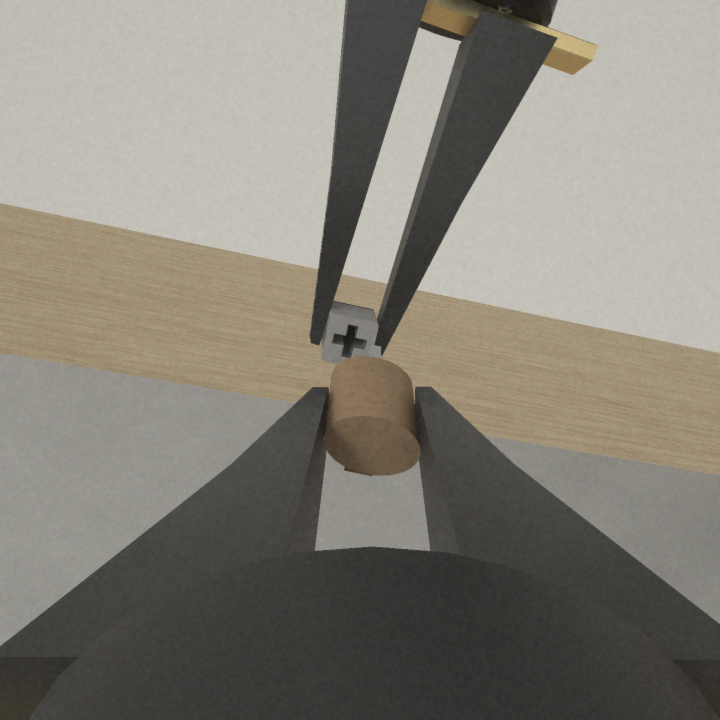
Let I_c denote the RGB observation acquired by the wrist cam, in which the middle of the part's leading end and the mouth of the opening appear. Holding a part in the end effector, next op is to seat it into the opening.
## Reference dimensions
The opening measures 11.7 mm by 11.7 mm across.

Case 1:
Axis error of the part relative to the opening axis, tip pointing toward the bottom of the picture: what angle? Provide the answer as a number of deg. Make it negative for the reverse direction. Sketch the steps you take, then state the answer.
Tip at [371, 361]
50 mm back along its center line: [372, 416]
If it were straight, that would be at [383, 413]
The difference has a component of 2.6 px toward the bottom of the picture
At about 3.67 px/mm, that's 2.6 / 3.67 = 0.7 mm
Its tail end leans asin(0.7 / 50) = 1° that way, so its tip points toward the top of the picture
So: -1
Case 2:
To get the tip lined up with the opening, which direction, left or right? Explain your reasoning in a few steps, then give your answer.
Tip at [371, 361], opening at [349, 341]
Gap along the axis ≈ 18.9 mm
Pushed straight in, it lands at [368, 347]
Its miss has a component of 18.9 px right
Scale that way ≈ 2.87 px/mm
Offset = 18.9 / 2.87 = 6.6 mm
So: Left
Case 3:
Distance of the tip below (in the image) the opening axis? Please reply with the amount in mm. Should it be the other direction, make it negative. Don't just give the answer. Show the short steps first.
Tip at [371, 361], opening at [349, 341]
Gap along the axis ≈ 18.9 mm
Pushed straight in, it lands at [368, 347]
Its miss has a component of 5.7 px toward the bottom of the picture
Scale that way ≈ 2.79 px/mm
Offset = 5.7 / 2.79 = 2.0 mm
So: 2.0
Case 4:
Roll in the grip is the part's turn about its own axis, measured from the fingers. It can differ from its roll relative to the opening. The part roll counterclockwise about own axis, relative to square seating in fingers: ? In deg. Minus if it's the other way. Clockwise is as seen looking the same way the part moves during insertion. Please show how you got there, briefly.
Across its tip, its midline runs from [355, 358] to [388, 365]
Square in the fingers, that would run from [355, 361] to [388, 361]
So it's rolled about 13° clockwise
So: -13
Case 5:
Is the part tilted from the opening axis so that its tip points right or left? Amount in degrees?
Right, 3 deg
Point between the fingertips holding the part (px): [372, 406]
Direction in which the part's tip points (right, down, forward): [0.01, -0.28, 0.96]
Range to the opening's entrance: 25.4 cm
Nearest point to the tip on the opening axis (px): [351, 356]
